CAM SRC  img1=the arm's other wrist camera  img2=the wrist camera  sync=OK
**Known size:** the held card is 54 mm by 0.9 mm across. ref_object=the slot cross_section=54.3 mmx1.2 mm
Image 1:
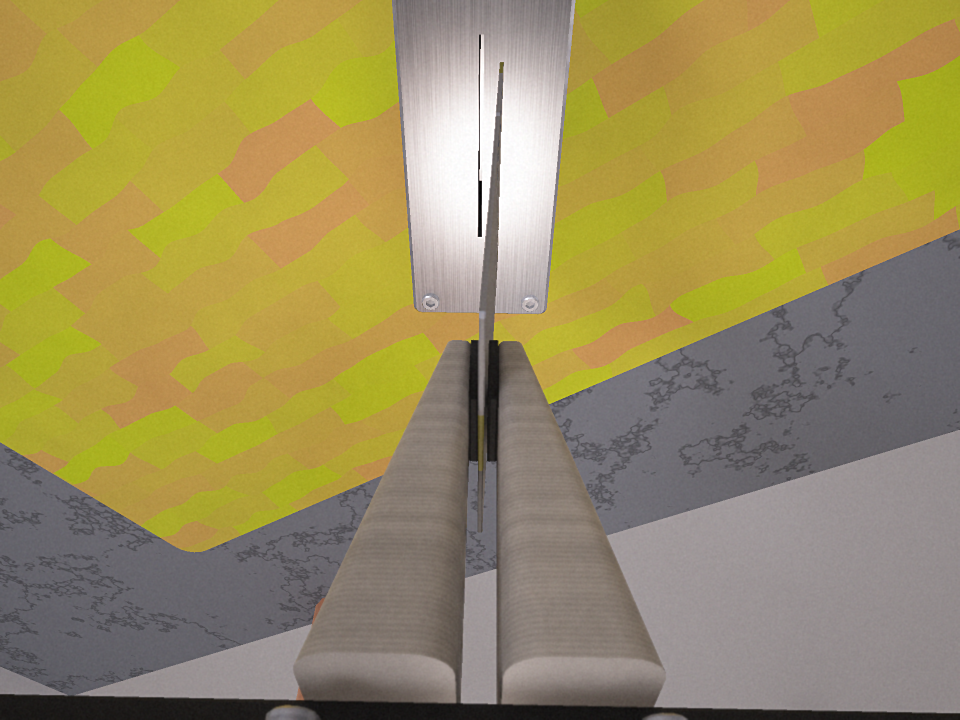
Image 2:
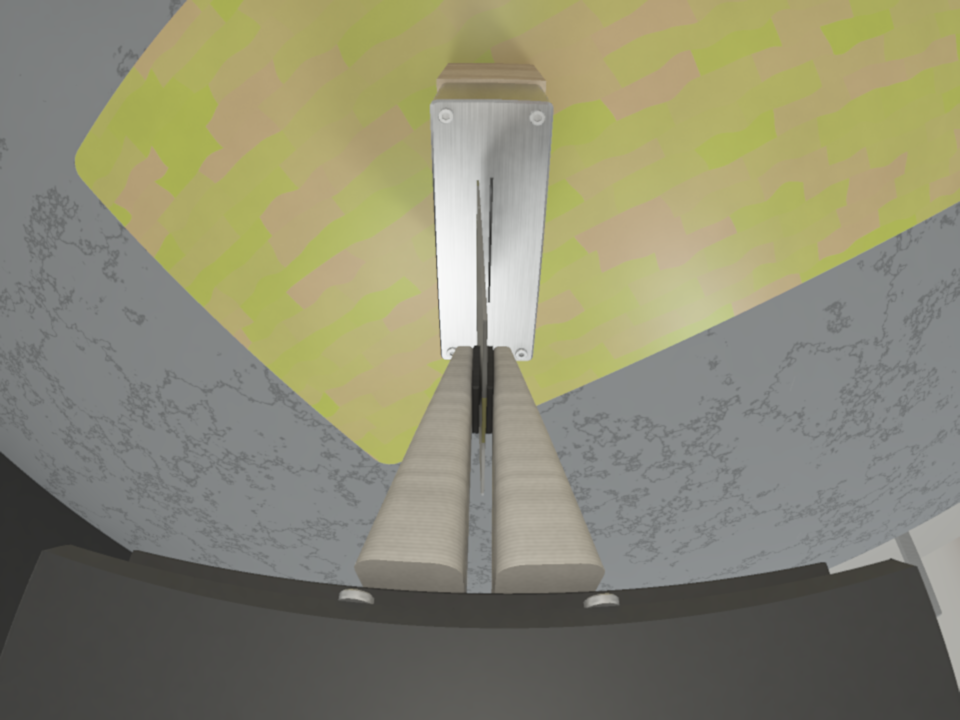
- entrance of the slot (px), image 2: (490, 244)
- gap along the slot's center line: 0.0100 m
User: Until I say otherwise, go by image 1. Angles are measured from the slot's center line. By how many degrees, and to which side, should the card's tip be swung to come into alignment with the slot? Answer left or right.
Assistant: 2 degrees, left
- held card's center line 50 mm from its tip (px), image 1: (490, 298)
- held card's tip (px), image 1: (498, 172)
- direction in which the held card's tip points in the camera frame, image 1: [0.05, -0.70, 0.71]
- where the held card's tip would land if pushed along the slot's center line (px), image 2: (477, 238)
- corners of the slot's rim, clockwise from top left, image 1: (478, 39), (484, 39), (481, 233), (477, 233)
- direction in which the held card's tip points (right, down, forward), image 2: [-0.02, -0.62, 0.79]
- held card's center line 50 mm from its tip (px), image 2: (480, 329)
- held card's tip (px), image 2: (477, 251)
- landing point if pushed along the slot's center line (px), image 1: (498, 154)
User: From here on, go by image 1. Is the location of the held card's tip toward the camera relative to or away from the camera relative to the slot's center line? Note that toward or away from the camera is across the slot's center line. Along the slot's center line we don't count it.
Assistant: away
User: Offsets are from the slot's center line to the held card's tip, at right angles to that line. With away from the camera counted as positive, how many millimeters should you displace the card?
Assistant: -2.3 mm
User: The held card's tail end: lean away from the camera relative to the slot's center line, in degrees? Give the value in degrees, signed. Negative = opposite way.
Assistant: 2
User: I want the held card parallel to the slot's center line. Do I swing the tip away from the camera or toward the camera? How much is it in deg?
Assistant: away, 2 deg
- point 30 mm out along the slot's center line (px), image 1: (478, 203)
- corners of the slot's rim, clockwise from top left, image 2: (489, 180), (493, 180), (490, 300), (487, 300)
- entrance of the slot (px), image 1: (480, 146)
